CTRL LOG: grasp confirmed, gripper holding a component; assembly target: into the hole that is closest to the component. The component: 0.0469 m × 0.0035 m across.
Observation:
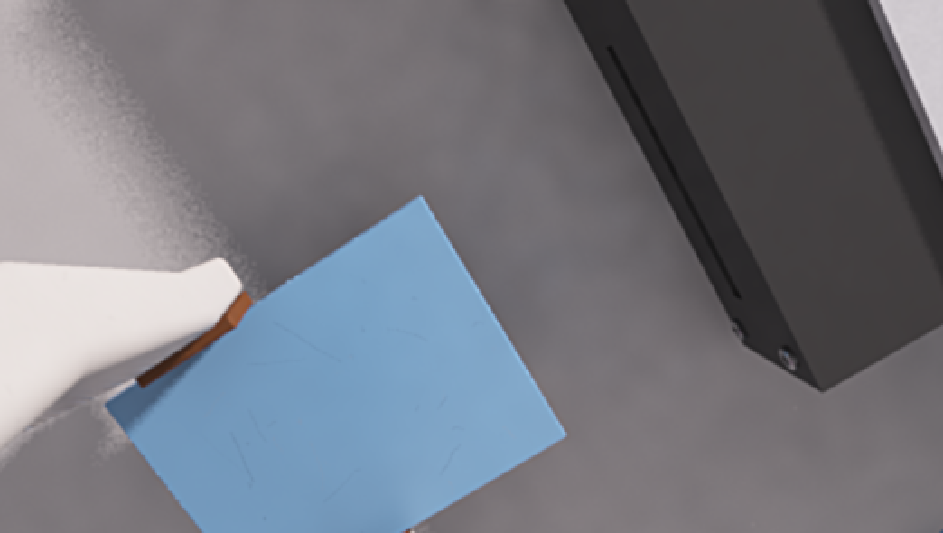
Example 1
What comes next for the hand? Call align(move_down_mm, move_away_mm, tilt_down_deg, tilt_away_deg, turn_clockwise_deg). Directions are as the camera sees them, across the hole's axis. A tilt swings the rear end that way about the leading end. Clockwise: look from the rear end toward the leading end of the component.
align(-4.1, 5.2, 0, 0, 0)
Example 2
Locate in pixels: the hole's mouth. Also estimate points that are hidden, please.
[676, 177]
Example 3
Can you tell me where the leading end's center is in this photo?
[496, 319]
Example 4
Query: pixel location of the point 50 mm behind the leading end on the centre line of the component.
[247, 473]
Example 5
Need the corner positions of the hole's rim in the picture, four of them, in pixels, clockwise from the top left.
[605, 47], [611, 45], [743, 300], [734, 296]
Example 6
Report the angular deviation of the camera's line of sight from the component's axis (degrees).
90 degrees
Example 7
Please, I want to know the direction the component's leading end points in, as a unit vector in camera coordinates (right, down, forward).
[0.84, -0.51, -0.16]
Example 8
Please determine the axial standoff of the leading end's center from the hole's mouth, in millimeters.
37 mm
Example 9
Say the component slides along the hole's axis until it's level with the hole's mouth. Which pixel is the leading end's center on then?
[696, 195]
